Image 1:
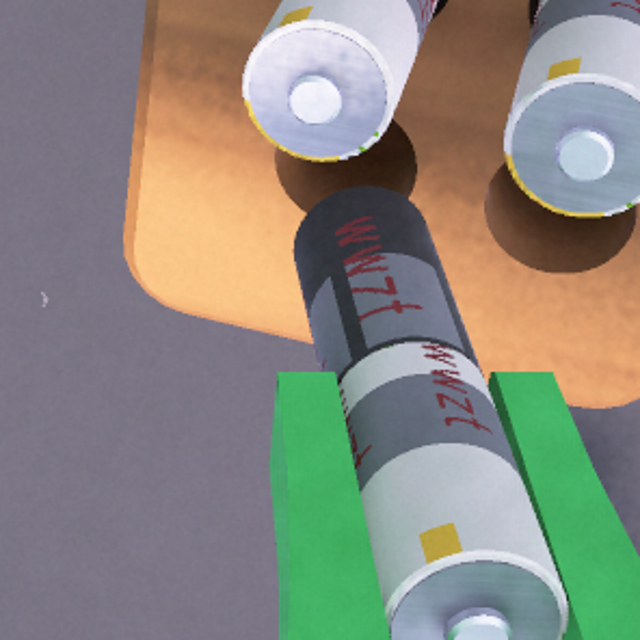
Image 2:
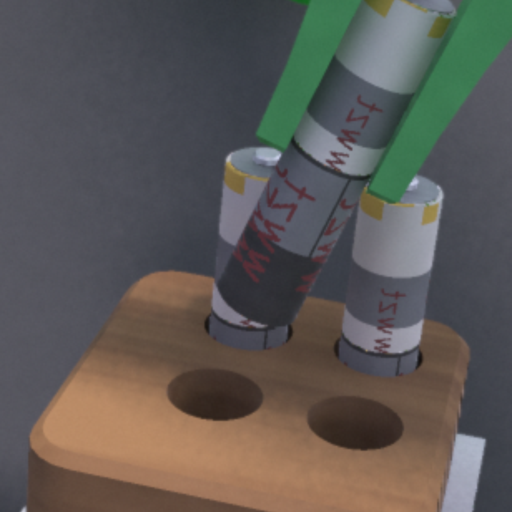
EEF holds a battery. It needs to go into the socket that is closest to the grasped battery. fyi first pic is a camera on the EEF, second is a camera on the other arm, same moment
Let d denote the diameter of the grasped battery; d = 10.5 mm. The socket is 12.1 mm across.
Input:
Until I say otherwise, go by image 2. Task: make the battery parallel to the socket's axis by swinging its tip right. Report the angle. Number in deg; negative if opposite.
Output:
18
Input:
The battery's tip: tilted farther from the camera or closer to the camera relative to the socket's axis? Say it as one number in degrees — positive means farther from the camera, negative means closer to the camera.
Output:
1
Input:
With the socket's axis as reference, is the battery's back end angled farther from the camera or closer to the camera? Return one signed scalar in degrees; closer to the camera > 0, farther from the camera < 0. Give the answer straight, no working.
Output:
1
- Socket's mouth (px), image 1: [345, 164]
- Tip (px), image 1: [360, 243]
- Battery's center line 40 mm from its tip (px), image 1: [461, 581]
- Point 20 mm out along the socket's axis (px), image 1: [295, 282]
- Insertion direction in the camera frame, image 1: [0.32, -0.48, 0.82]
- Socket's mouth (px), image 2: [215, 393]
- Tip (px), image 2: [255, 302]
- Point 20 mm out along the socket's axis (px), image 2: [229, 251]
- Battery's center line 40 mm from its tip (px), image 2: [400, 21]
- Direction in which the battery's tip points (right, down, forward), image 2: [-0.42, 0.83, 0.37]
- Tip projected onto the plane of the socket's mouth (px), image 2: [244, 396]
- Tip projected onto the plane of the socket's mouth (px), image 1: [389, 166]
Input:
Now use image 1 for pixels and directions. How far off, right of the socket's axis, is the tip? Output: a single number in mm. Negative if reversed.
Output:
3.5
